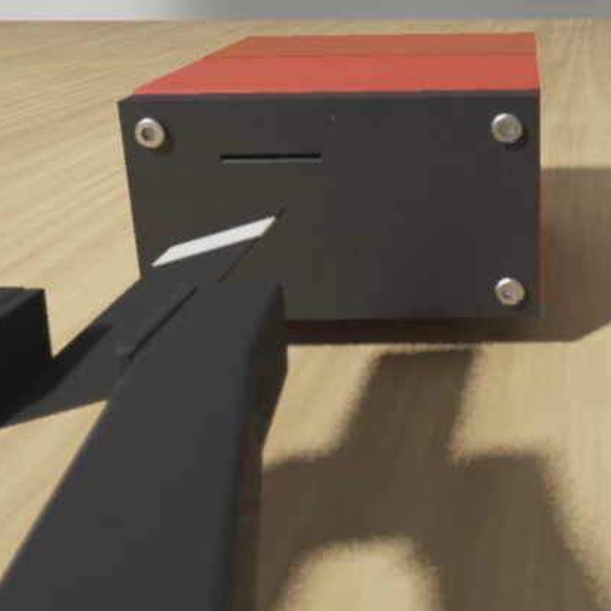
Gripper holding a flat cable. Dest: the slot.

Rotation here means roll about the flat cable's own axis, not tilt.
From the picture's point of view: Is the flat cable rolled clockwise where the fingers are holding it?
no
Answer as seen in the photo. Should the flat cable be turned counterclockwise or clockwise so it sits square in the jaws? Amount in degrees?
clockwise, 17.2°
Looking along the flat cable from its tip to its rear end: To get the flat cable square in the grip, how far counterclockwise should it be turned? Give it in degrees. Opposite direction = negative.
17.2
